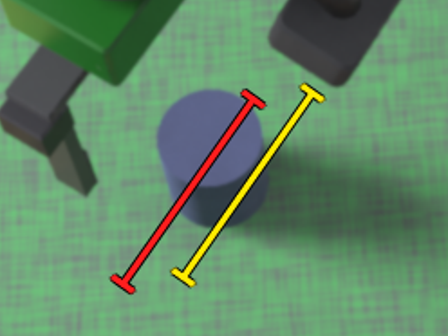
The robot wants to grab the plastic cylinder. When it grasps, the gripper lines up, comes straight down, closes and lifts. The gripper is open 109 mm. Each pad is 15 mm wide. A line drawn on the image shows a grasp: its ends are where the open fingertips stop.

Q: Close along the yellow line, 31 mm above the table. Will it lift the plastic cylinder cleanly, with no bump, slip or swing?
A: No.
